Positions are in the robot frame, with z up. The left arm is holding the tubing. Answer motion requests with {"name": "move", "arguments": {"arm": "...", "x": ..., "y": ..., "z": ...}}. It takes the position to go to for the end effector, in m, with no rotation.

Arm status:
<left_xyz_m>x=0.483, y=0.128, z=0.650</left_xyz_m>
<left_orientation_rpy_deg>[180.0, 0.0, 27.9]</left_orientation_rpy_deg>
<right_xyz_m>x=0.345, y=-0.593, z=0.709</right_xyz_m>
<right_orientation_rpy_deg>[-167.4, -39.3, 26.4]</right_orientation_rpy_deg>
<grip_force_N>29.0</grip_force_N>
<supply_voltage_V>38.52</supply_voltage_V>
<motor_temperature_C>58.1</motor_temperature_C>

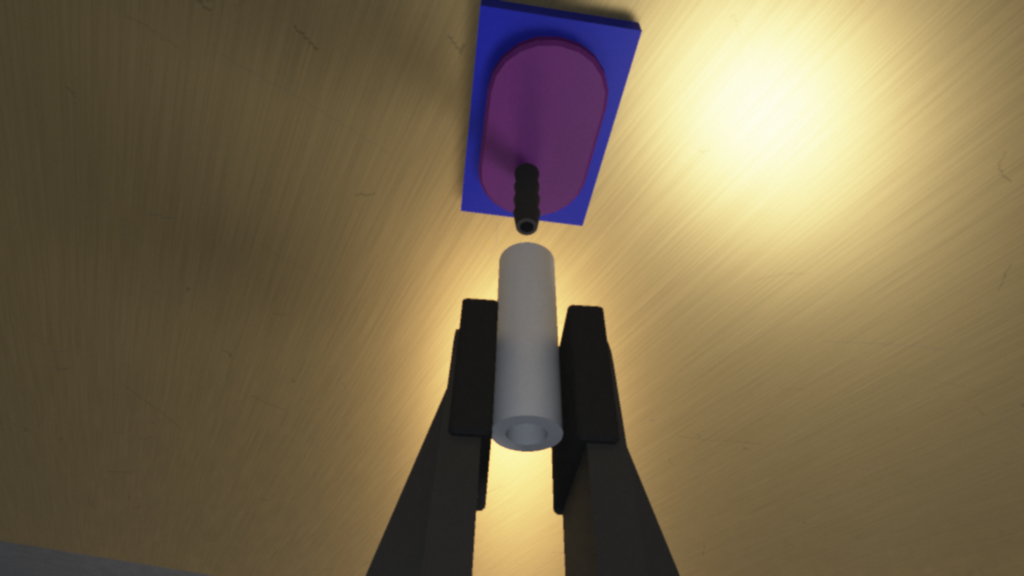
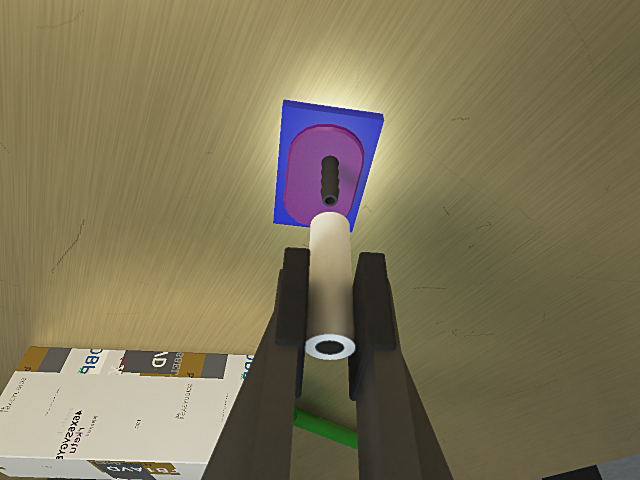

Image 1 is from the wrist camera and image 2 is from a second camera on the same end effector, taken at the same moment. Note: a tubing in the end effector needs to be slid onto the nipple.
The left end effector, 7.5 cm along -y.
{"name": "move", "arguments": {"arm": "left", "x": 0.483, "y": 0.053, "z": 0.650}}
